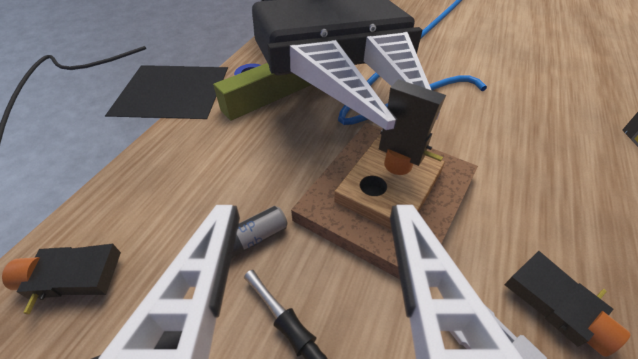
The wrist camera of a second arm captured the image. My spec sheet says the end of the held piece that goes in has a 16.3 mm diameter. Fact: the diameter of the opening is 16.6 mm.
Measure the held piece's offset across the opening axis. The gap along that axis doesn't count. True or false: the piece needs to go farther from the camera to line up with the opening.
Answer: False

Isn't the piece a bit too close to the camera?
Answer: No

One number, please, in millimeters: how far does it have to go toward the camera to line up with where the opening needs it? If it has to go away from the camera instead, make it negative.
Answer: +9 mm

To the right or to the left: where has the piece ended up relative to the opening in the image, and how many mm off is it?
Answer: To the right, 12 mm

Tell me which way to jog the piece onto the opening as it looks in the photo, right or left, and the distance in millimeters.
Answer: Left, 12 millimeters

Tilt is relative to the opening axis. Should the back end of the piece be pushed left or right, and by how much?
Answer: Left, 2°

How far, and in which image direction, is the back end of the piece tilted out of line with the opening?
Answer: 2° to the right

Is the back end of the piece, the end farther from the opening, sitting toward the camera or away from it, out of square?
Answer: Away from it

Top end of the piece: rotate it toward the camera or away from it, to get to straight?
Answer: Toward

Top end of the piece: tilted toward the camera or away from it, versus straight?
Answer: Away
